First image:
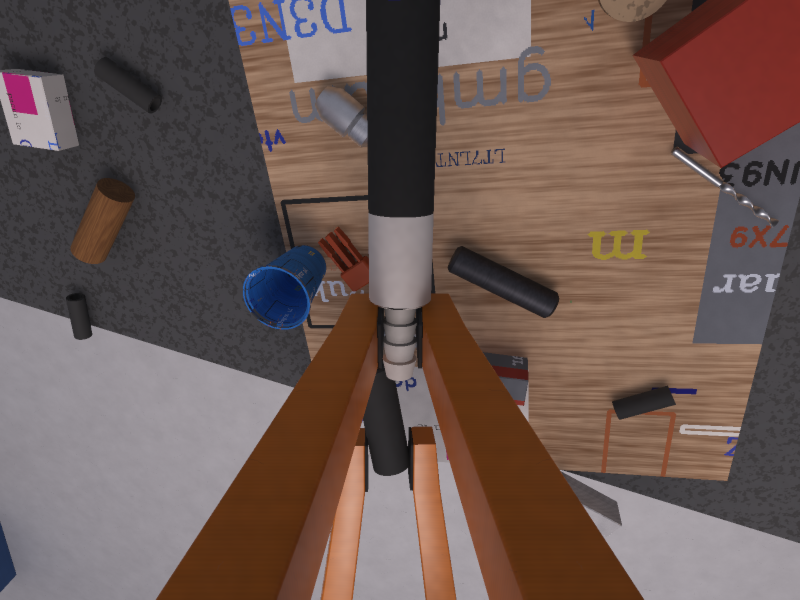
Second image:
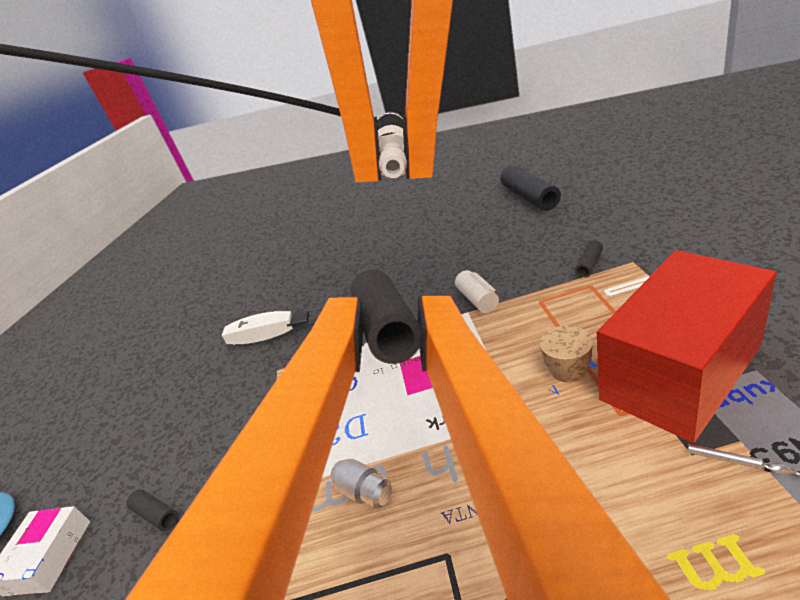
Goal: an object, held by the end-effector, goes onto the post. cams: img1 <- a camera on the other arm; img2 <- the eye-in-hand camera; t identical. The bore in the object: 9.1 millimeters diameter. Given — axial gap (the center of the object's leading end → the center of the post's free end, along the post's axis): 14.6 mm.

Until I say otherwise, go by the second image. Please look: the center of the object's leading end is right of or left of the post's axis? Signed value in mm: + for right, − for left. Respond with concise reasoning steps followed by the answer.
Leading end at (371, 290), post at (393, 166)
Gap along the axis ≈ 14.6 mm
Pushed straight on, it lands at (372, 271)
Its miss has a component of 18.1 px left
Scale that way ≈ 3.16 px/mm
Offset = 18.1 / 3.16 = 5.7 mm
So: -5.7
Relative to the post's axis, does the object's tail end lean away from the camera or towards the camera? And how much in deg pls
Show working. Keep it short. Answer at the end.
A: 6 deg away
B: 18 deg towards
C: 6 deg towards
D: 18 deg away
Leading end at (371, 290)
30 mm back along its center line: (389, 327)
If it were straight, that would be at (368, 339)
The difference has a component of 10.7 px towards the camera
At about 3.5 px/mm, that's 10.7 / 3.5 = 3.1 mm
Its tail end leans asin(3.1 / 30) = 6° that way, so its leading end points away from the camera
So: C
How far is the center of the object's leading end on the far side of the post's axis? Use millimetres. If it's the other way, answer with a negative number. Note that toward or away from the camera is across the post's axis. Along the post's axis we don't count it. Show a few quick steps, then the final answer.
The second image: leading end at (371, 290), post at (393, 166)
The first image: leading end at (372, 366), post at (399, 374)
Let g be the gap along the axis, d the offset away from the second image's camera, and s the offset to the right in the second image
s ≈ -5.7 mm
In the second image it looks 35.7 mm out along the axis: 0.18 g + 0.98 d + 0.1 s = 35.7
In the first image it looks -2.7 mm out along the axis: 0.89 g - 0.46 d - 0.04 s = -2.7
Solving: g = 14.5 mm, d = 34.4 mm
So: 34.4
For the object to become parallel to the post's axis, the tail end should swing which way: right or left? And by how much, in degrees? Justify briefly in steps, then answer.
Leading end at (371, 290)
30 mm back along its center line: (389, 327)
If it were straight, that would be at (368, 339)
The difference has a component of 20.7 px right
At about 4.0 px/mm, that's 20.7 / 4.0 = 5.2 mm
Its tail end leans asin(5.2 / 30) = 10° that way, so its leading end points left
So: Left, 10 deg
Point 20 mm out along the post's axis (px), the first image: (398, 440)
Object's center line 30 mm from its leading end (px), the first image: (388, 446)
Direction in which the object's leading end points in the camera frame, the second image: [-0.20, -0.33, 0.92]
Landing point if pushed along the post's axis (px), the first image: (371, 325)
